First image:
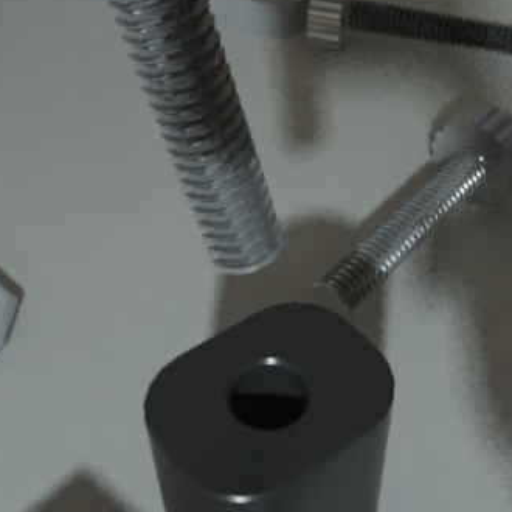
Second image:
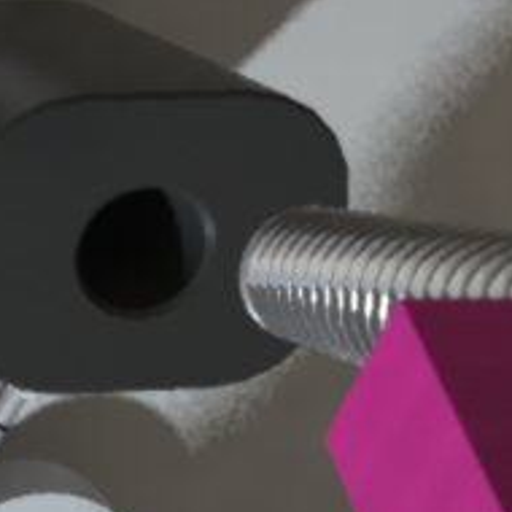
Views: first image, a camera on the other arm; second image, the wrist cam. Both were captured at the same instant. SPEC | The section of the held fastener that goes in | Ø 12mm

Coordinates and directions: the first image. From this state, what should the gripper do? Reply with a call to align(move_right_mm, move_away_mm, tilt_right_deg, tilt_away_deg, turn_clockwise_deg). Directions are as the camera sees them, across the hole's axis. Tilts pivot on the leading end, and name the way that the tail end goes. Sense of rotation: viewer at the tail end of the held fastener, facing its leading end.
align(2.3, -6.9, 13, -8, 0)

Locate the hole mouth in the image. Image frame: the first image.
(268, 393)

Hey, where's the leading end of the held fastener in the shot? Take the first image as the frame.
(247, 251)

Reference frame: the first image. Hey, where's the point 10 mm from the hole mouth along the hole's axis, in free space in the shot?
(267, 356)

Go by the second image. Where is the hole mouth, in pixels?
(145, 251)

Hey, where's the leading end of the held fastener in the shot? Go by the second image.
(306, 274)

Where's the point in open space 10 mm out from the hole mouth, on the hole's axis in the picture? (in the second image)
(187, 284)

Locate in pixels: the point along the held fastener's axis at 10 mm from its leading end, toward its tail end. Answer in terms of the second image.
(357, 286)

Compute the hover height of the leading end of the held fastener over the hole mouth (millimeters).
27

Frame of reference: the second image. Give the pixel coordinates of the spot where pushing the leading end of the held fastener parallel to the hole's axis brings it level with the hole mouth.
(170, 185)

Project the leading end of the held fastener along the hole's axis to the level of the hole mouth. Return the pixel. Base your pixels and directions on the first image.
(254, 361)

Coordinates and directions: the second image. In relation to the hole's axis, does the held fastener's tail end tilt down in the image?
no

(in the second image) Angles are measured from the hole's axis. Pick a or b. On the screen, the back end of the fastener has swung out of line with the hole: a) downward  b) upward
b

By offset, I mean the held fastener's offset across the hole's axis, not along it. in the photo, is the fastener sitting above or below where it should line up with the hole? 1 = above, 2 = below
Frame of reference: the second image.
1

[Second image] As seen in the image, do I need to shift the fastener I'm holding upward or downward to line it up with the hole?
downward
